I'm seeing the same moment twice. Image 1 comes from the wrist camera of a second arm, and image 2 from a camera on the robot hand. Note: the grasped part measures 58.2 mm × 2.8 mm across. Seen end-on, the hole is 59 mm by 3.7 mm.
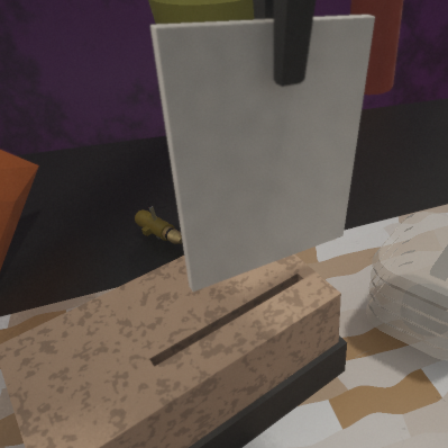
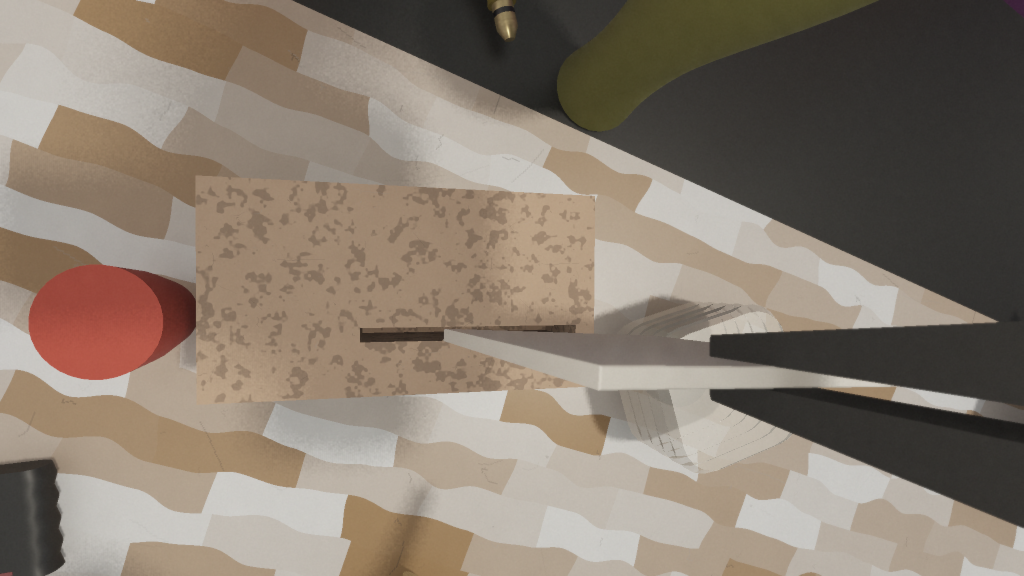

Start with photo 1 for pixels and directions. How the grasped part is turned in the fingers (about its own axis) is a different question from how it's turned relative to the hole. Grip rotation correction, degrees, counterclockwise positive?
+3°
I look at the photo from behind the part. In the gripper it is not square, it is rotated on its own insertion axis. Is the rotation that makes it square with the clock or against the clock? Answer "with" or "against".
against
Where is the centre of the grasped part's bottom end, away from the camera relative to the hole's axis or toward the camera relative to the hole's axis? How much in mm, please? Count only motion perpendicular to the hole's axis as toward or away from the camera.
away, 8.2 mm
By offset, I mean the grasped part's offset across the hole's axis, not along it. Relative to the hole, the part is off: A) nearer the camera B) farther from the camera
B
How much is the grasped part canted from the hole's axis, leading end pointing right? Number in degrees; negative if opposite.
-6
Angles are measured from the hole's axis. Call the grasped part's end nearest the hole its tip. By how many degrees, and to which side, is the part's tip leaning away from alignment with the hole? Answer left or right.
6 degrees, left
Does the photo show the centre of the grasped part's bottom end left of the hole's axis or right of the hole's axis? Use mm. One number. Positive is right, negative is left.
+16.4
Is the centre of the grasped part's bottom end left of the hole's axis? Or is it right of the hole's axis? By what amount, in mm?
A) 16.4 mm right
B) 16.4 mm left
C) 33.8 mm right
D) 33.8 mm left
A
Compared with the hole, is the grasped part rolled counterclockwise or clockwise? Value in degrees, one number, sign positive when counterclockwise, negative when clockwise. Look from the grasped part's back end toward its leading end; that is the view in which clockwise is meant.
-3
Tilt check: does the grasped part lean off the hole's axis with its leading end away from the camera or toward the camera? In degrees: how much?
toward, 4°
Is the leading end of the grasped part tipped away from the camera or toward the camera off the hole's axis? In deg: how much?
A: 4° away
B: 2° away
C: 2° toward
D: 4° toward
D
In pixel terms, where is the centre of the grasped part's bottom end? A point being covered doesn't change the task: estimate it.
(273, 259)
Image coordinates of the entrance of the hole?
(232, 315)
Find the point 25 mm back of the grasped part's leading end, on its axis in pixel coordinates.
(274, 192)
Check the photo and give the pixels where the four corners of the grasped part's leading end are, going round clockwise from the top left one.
(189, 287), (338, 232), (343, 236), (193, 292)
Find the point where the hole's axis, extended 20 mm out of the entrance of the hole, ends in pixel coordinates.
(223, 273)
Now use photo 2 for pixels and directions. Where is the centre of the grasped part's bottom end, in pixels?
(556, 337)
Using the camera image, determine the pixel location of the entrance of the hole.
(473, 333)
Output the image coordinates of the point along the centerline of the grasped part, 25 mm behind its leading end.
(609, 347)
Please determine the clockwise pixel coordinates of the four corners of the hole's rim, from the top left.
(360, 328), (575, 324), (575, 337), (360, 342)
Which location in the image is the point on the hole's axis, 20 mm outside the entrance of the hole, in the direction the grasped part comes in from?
(489, 340)
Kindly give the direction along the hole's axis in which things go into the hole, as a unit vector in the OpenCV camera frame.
[-0.25, -0.02, 0.97]
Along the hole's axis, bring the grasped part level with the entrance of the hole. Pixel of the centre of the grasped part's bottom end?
(538, 332)
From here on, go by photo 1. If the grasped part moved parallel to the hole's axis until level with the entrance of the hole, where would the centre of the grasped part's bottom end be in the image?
(276, 290)
